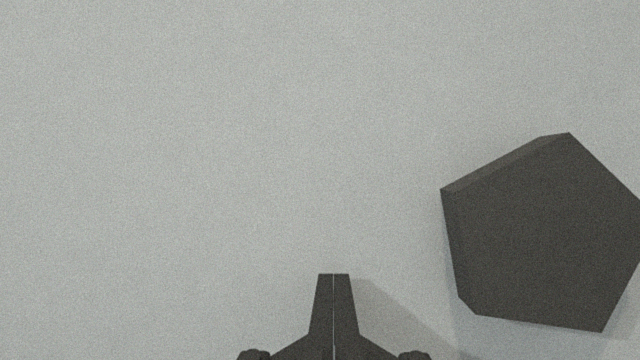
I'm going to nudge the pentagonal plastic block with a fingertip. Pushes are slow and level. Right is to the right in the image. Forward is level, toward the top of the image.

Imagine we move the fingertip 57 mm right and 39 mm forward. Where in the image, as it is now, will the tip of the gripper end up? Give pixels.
(504, 173)

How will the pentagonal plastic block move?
It slides, and turns clockwise by about 30° (seen from above).
